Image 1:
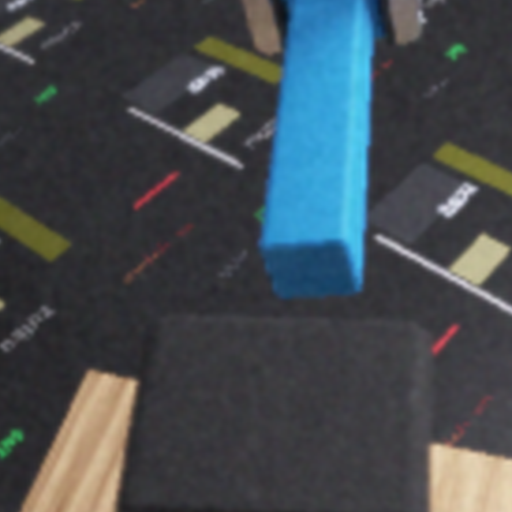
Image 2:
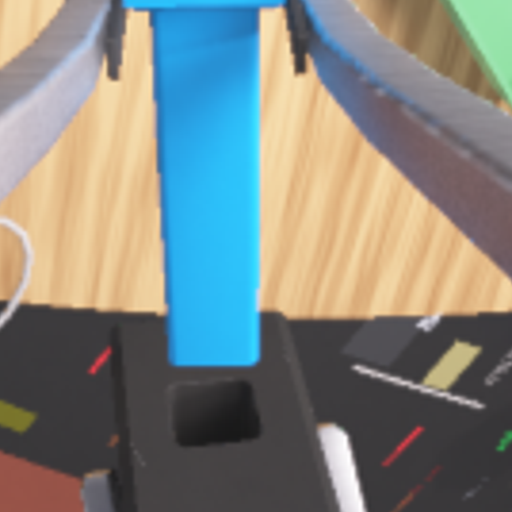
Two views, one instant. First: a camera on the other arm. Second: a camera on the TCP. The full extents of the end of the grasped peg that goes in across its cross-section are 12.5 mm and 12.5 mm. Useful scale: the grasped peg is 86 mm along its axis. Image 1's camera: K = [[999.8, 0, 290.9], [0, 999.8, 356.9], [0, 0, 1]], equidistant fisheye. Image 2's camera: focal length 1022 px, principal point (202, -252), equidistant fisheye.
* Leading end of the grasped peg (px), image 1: (310, 272)
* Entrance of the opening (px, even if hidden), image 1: (301, 424)
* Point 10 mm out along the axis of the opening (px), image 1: (306, 359)
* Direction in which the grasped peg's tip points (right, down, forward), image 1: [-0.08, 0.84, -0.53]
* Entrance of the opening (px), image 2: (212, 411)
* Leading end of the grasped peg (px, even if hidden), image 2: (213, 337)
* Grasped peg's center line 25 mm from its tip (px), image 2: (210, 209)
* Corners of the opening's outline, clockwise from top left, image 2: (166, 385), (248, 377), (261, 437), (175, 447)
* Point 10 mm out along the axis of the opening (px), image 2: (211, 372)
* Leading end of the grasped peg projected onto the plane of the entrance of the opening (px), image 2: (215, 428)
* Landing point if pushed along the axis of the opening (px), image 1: (298, 411)

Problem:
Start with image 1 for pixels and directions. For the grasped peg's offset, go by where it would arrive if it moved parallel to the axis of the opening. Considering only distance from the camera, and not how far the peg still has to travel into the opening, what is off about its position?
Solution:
It is too close to the camera

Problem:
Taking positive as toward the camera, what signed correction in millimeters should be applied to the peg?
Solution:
-4 mm

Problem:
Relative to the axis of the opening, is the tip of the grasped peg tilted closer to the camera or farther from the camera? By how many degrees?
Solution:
0°

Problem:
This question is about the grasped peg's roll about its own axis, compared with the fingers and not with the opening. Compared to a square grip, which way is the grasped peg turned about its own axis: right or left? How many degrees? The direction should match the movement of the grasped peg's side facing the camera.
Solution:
1° left

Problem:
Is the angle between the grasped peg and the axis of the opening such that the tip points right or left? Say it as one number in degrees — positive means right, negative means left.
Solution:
0

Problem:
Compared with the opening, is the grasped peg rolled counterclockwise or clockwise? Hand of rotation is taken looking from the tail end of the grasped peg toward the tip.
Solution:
Clockwise

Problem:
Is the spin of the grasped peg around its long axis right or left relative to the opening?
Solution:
Left
